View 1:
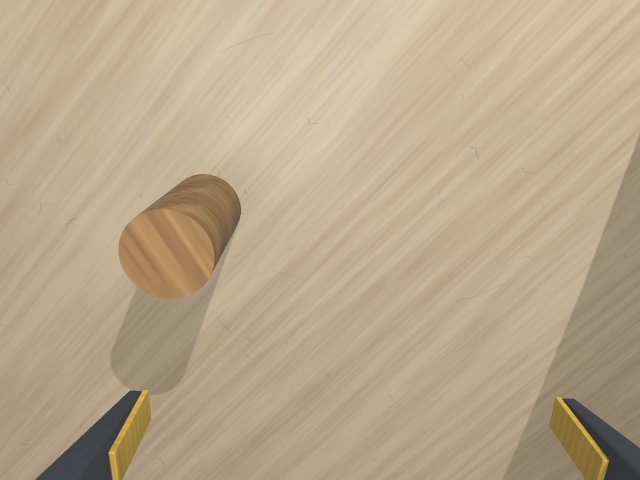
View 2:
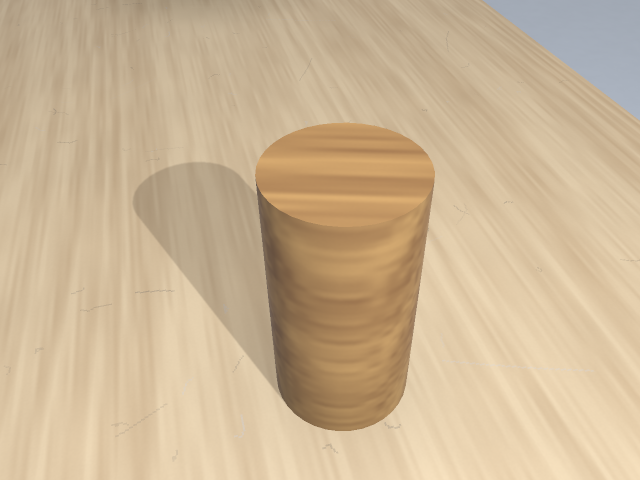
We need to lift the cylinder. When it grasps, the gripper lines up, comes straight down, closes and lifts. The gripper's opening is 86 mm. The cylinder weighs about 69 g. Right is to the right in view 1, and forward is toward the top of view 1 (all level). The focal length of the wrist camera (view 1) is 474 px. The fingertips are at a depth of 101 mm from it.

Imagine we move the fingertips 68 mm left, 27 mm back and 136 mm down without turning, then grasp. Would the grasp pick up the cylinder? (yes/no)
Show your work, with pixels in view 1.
Open fingertips: (109, 275) and (281, 279)
Their height above the table: 59 mm
Way in: clear.
The fingers overlap it by 22 mm from their tips.
They meet a corner or a slope.
That's too steep for friction to hold.
Answer: no
